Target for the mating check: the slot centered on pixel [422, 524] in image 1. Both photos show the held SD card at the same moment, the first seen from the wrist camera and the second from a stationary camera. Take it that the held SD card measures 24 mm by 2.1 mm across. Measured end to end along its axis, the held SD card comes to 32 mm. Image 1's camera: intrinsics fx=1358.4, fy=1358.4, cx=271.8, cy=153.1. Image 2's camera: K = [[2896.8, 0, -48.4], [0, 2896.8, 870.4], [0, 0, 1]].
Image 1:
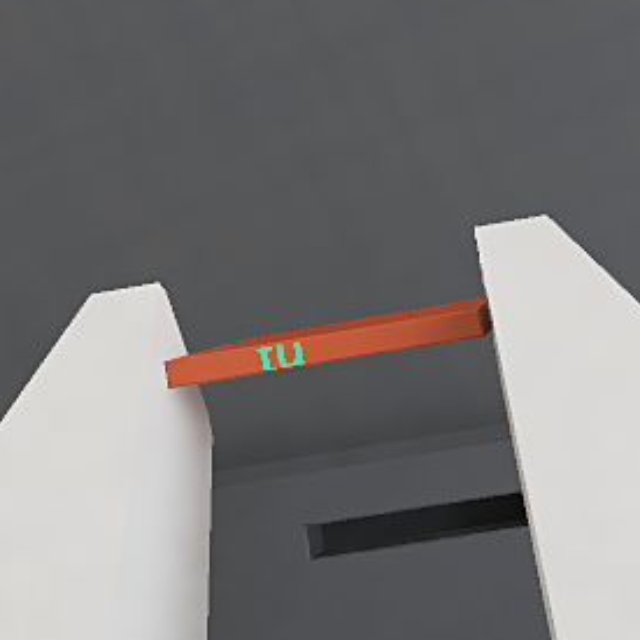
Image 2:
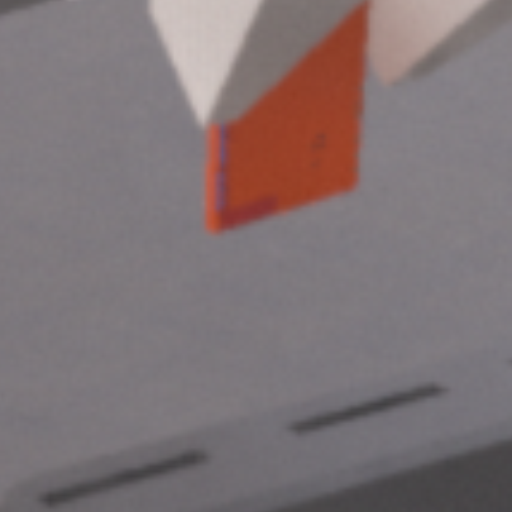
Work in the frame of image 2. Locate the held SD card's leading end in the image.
[281, 209]
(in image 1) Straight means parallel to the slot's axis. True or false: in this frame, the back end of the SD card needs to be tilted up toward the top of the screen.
True
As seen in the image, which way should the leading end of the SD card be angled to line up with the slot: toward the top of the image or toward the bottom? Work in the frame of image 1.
bottom
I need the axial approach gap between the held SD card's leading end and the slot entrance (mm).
21.9
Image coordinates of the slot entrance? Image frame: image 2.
[366, 407]
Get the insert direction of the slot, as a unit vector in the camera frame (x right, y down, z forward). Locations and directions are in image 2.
[0.03, 0.86, 0.51]
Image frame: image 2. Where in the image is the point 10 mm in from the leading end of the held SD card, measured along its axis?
[285, 139]
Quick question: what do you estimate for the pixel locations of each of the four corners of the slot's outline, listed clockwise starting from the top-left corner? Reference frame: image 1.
[305, 526], [535, 489], [542, 523], [310, 559]
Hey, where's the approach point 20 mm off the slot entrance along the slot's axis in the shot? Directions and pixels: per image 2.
[373, 263]
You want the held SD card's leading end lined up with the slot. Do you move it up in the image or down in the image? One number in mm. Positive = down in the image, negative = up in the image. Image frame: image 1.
19.7
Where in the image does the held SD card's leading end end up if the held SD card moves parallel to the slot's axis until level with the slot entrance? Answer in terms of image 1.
[393, 342]
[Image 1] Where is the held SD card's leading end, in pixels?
[376, 327]
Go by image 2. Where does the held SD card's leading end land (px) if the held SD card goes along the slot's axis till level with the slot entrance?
[277, 363]
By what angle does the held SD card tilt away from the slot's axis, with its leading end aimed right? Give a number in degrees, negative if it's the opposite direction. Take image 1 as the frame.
3
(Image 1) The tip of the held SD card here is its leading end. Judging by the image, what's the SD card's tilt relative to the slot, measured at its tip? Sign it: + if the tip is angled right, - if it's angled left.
3°
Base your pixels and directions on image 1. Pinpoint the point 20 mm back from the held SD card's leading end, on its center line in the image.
[344, 339]
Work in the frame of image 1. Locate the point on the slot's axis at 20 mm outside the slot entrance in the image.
[411, 537]
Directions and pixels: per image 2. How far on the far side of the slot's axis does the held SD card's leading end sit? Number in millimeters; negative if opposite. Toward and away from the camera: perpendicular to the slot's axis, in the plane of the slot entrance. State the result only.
15.6
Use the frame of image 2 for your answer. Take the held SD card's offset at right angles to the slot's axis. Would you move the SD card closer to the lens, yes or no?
Yes
